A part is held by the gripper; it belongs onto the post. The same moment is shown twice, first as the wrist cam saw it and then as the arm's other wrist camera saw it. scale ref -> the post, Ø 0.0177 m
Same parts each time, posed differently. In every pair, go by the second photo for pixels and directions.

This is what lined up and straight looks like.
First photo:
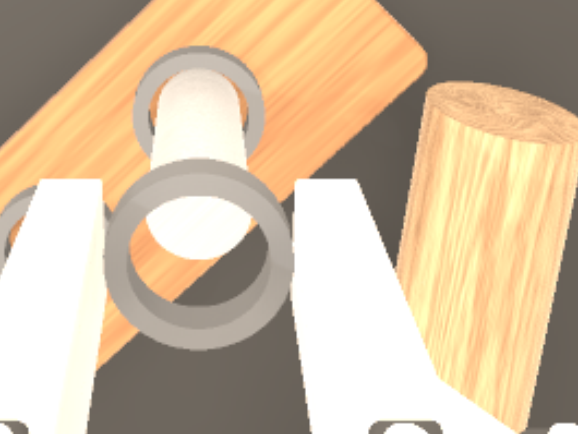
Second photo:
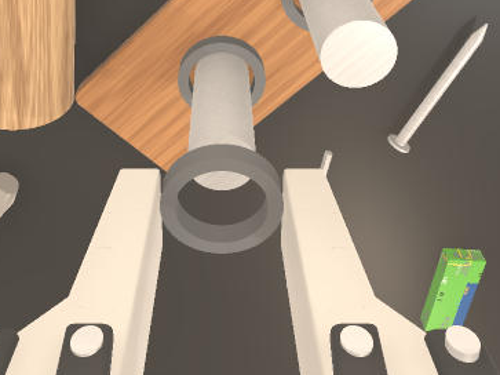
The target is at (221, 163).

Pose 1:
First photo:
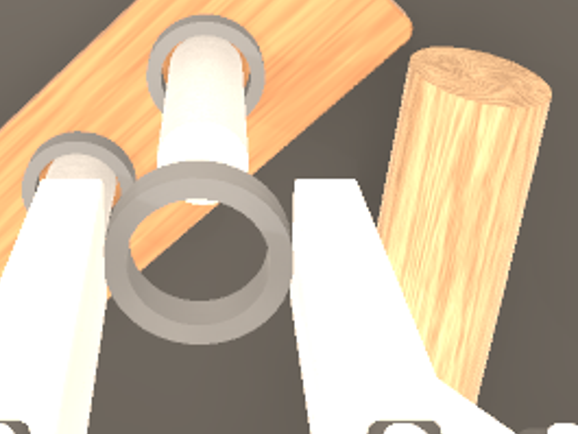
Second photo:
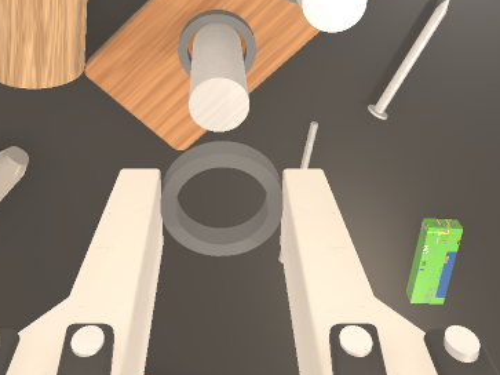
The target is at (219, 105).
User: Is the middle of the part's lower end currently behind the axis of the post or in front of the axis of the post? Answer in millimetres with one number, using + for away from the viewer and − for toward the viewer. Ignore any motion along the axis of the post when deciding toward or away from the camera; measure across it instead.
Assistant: +5.2
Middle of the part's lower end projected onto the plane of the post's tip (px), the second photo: (219, 121)

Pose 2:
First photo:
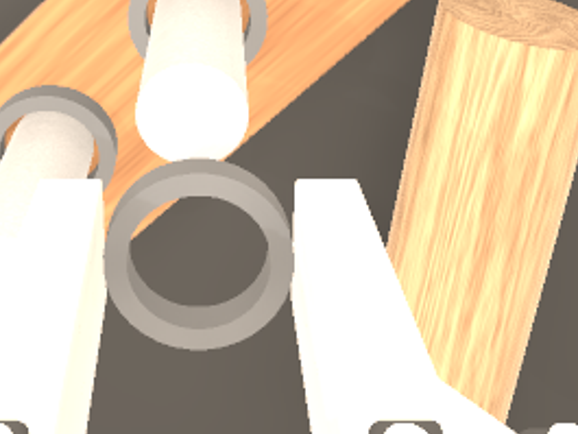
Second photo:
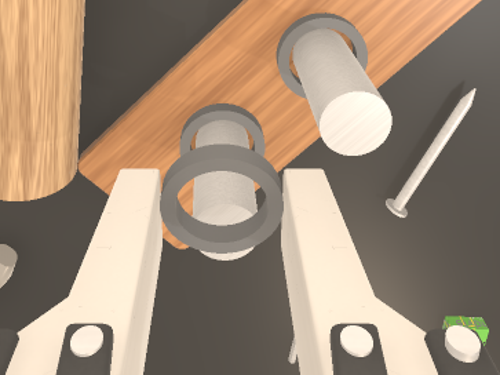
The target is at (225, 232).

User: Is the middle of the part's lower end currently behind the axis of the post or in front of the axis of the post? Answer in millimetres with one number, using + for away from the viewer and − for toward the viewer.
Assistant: -17.9
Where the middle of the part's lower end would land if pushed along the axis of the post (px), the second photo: (221, 173)

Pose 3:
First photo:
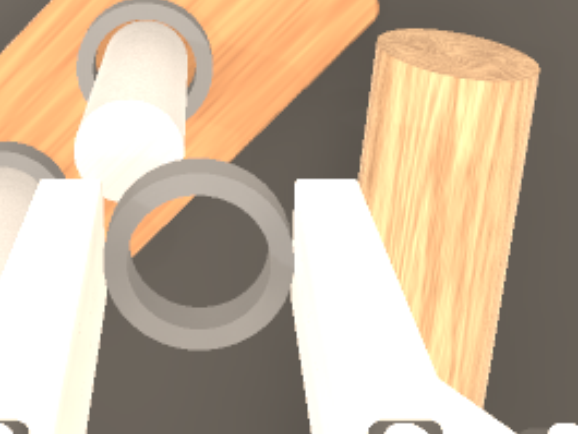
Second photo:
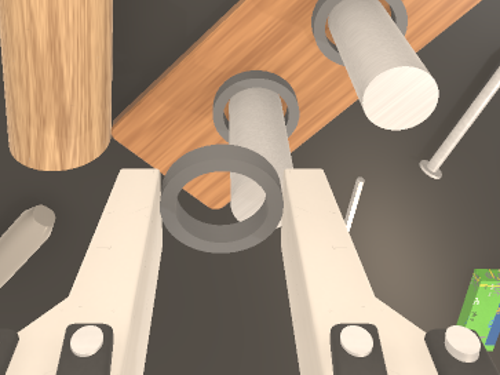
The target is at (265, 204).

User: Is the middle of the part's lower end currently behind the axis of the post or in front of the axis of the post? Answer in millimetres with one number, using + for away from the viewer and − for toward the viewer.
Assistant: -12.0
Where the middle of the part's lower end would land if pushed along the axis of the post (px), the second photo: (221, 169)
